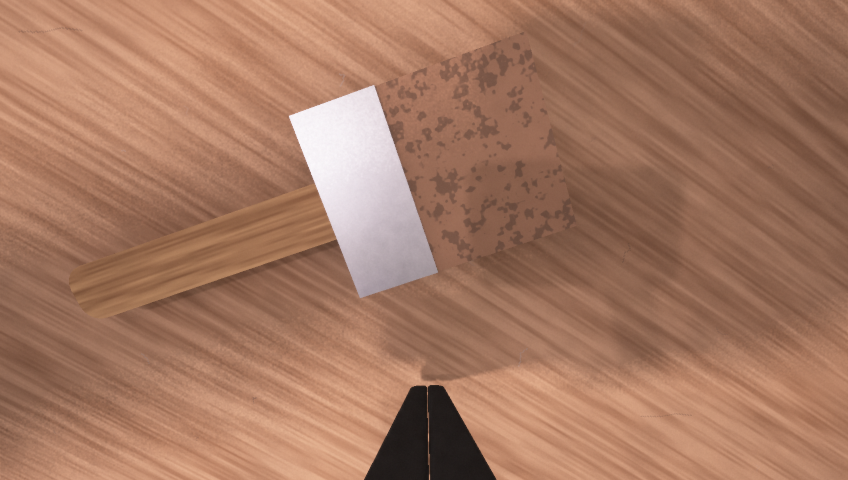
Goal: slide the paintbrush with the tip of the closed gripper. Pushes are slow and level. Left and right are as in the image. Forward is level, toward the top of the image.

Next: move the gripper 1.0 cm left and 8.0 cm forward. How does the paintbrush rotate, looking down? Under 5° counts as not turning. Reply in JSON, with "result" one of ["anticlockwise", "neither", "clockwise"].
{"result": "anticlockwise"}

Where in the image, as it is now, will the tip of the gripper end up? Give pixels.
[396, 157]

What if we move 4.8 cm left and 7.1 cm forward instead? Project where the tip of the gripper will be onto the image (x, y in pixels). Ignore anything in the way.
[273, 184]

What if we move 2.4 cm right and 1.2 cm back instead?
[494, 422]

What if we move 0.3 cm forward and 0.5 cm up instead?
[427, 394]
